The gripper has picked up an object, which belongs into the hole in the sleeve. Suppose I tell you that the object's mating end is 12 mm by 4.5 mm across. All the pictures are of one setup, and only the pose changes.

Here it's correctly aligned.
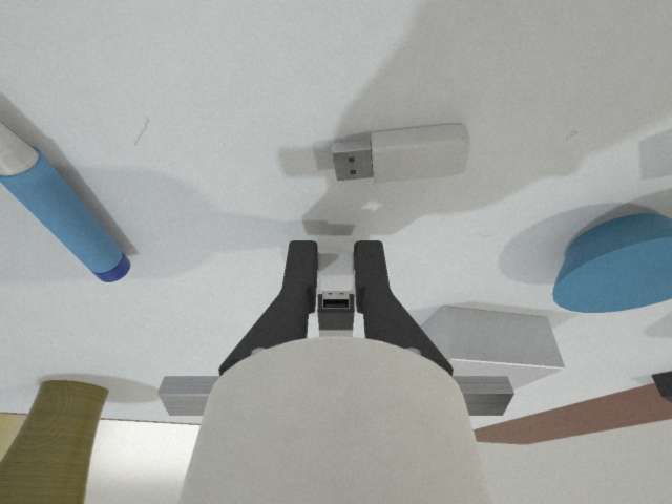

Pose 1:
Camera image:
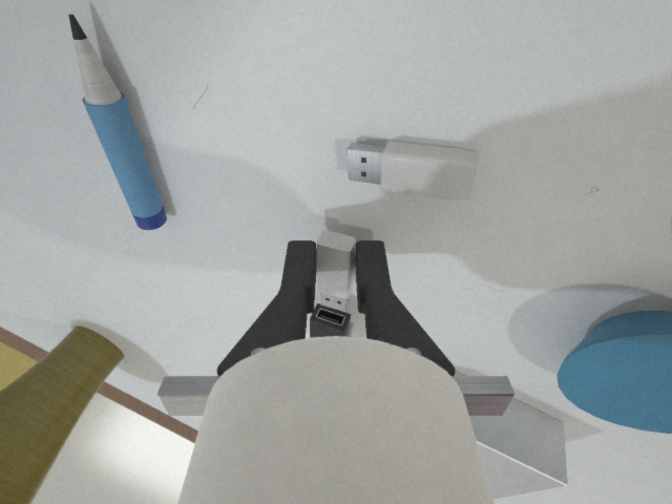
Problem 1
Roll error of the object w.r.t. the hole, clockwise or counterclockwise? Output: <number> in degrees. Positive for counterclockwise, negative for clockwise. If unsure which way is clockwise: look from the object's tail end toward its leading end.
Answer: 1
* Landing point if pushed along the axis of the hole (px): (333, 318)

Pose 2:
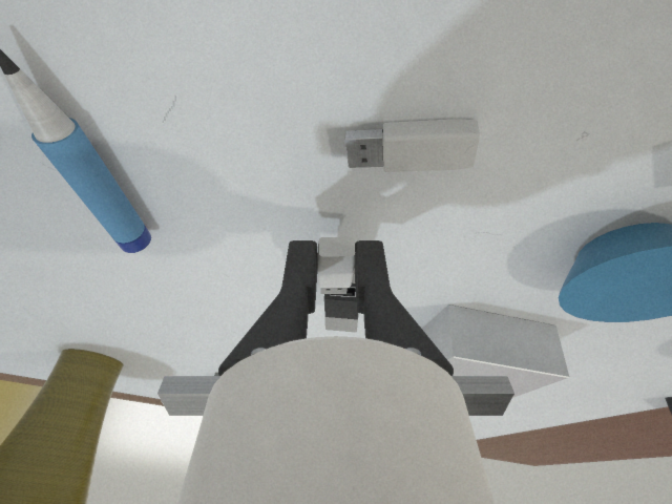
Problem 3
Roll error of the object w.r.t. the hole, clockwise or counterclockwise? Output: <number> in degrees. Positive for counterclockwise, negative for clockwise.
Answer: 7
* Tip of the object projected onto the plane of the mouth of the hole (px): (333, 298)

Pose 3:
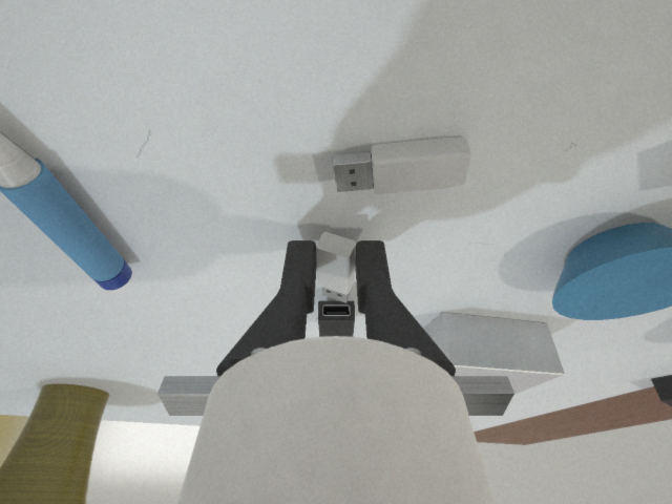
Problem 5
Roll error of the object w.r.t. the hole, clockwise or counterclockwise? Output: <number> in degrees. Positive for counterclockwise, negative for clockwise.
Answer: -21
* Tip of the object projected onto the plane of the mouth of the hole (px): (335, 305)

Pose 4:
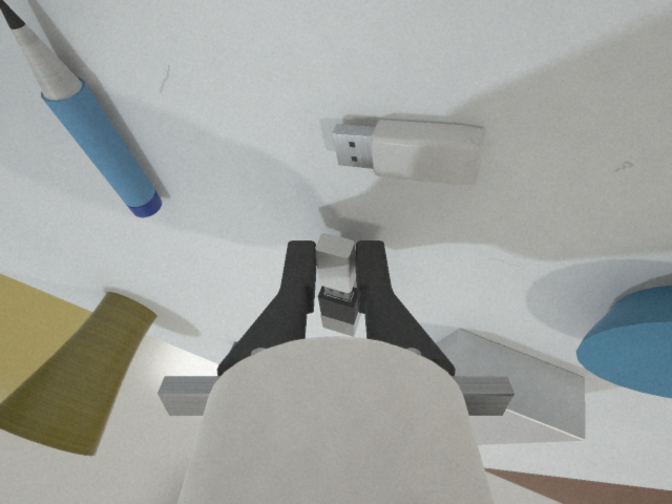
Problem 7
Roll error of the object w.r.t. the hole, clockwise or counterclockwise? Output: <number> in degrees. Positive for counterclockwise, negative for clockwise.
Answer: 0
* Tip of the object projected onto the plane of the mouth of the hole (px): (338, 293)

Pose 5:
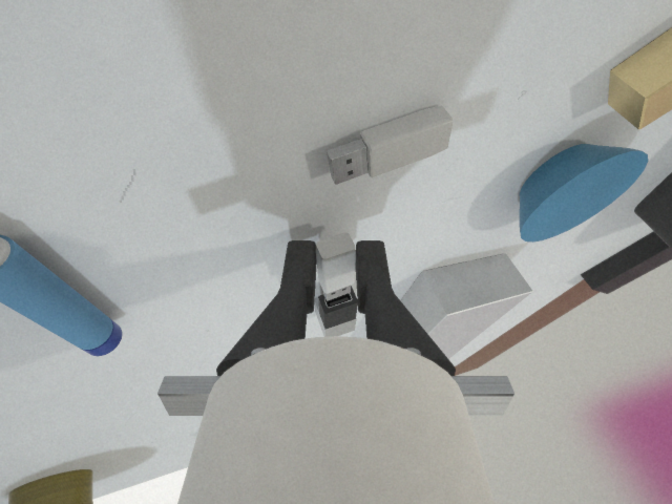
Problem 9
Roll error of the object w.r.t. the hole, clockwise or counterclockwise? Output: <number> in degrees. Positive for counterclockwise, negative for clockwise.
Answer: 2
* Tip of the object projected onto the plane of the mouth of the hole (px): (336, 303)

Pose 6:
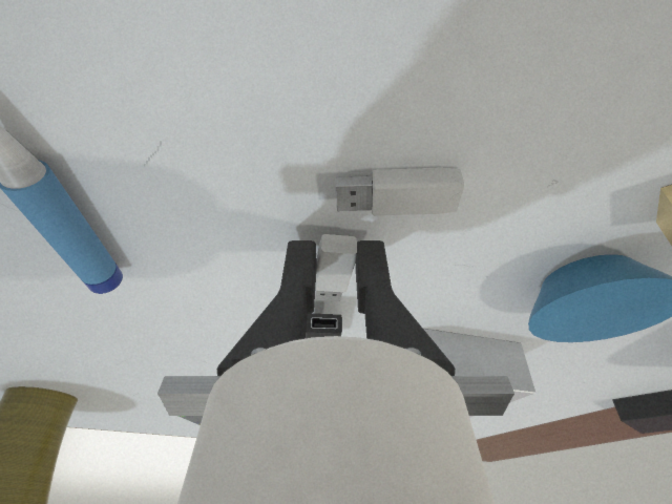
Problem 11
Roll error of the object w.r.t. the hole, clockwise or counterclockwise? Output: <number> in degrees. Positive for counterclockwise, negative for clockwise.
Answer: 1
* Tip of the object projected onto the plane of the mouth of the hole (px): (324, 315)

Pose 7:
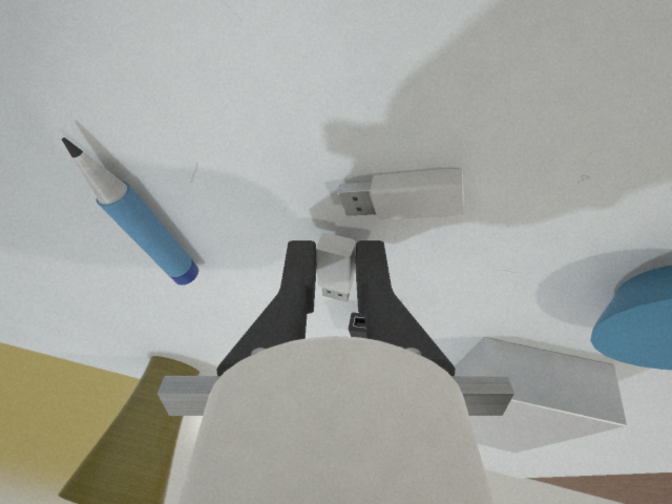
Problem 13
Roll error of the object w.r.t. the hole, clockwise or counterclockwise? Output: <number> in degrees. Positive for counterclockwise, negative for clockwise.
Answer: -5
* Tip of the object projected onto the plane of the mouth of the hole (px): (345, 320)
